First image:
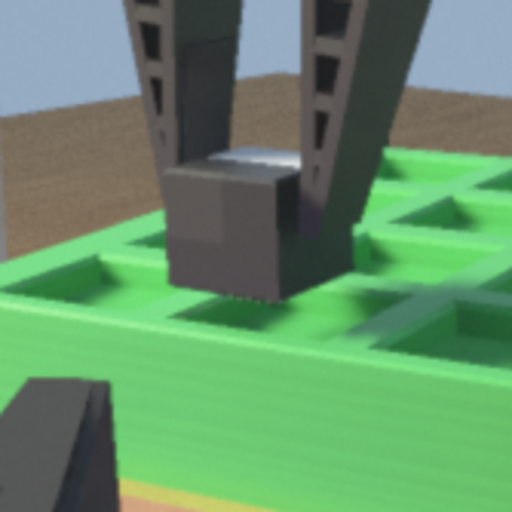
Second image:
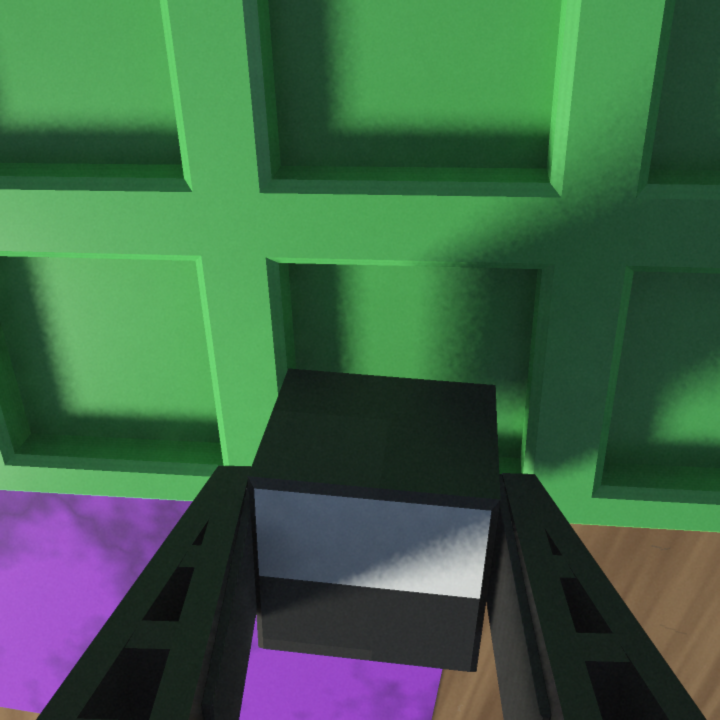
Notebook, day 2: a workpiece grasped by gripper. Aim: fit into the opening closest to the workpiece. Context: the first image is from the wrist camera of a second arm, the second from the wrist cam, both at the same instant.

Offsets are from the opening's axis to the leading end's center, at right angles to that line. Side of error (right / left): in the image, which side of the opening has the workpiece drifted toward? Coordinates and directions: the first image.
Left
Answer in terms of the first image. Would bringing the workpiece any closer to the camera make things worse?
Yes
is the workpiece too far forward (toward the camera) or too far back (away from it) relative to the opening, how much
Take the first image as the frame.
too far forward, 5.3 mm
